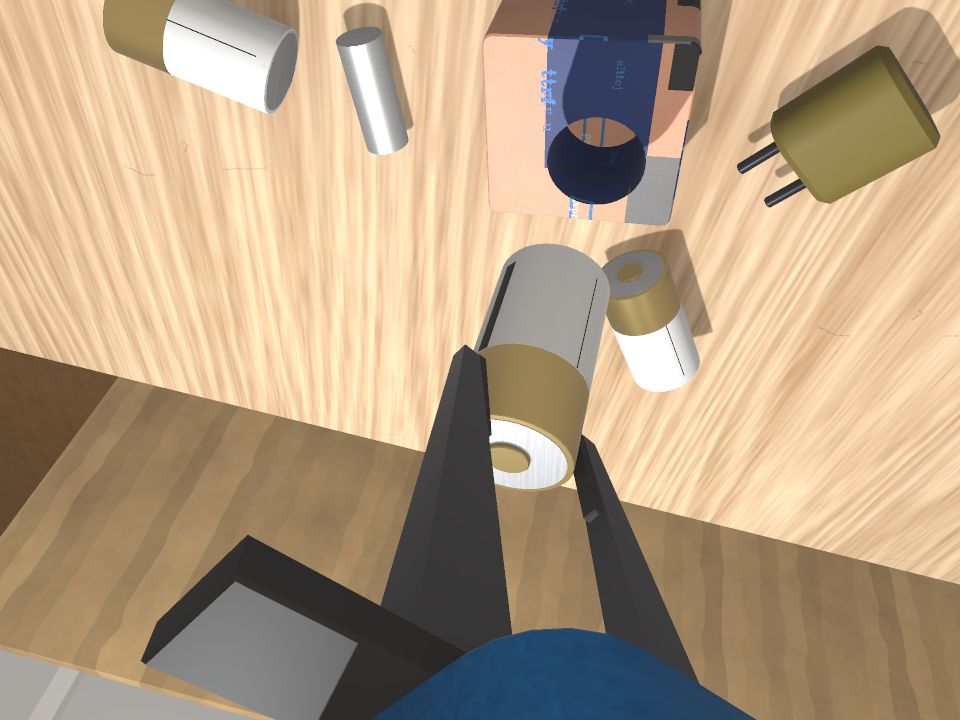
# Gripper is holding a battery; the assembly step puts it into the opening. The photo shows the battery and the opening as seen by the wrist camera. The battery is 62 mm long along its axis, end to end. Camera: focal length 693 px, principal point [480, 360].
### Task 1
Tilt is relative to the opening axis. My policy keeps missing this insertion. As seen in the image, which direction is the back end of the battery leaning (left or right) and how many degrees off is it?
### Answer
Left, 3 degrees
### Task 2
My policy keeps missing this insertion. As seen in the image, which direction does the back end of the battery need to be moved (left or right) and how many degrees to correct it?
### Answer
Right, 3 degrees
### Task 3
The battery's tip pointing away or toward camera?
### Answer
toward
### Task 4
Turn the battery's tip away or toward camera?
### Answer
away
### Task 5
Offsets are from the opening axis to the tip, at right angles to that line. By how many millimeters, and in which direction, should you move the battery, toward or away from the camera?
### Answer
7 mm toward the camera
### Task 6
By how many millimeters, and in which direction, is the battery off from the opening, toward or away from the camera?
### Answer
7 mm away from the camera
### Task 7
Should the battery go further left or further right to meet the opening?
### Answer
right
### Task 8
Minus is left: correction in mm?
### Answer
5 mm
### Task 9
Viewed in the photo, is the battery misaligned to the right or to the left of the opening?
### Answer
Left
